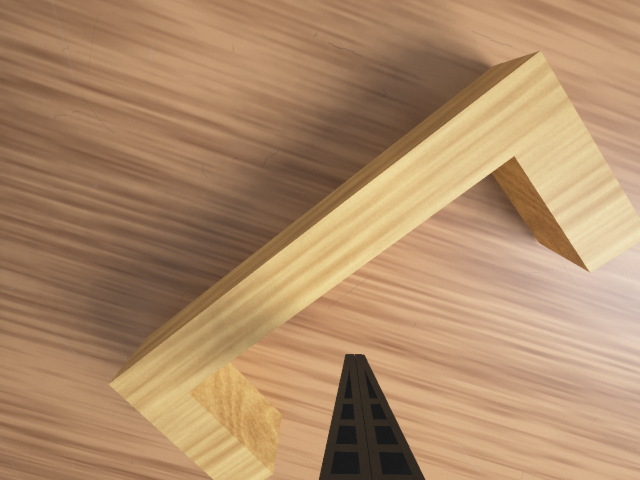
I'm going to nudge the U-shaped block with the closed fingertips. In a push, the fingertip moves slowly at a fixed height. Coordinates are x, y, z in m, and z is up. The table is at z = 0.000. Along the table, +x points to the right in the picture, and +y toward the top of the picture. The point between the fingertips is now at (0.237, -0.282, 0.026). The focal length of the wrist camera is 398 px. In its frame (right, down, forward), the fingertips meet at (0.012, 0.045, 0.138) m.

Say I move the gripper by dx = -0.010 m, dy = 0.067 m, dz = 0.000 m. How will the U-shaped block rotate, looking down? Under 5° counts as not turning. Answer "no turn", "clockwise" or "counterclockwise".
no turn
